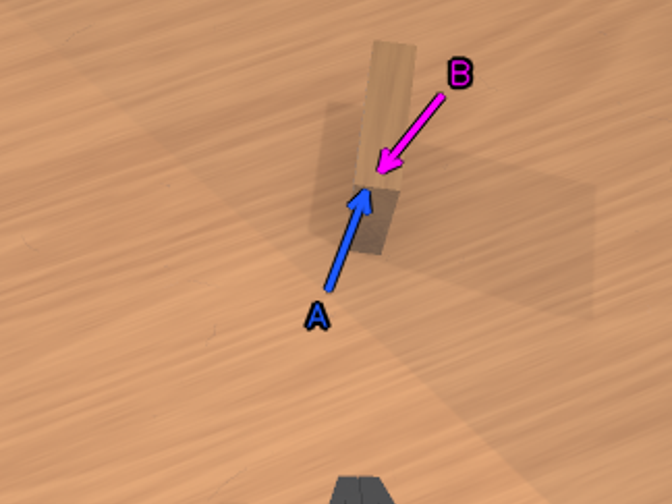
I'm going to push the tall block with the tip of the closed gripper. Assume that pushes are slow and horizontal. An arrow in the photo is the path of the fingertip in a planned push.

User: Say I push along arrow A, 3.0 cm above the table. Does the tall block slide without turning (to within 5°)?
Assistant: Yes

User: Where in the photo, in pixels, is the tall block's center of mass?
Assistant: (377, 156)

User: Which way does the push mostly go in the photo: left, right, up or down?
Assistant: up
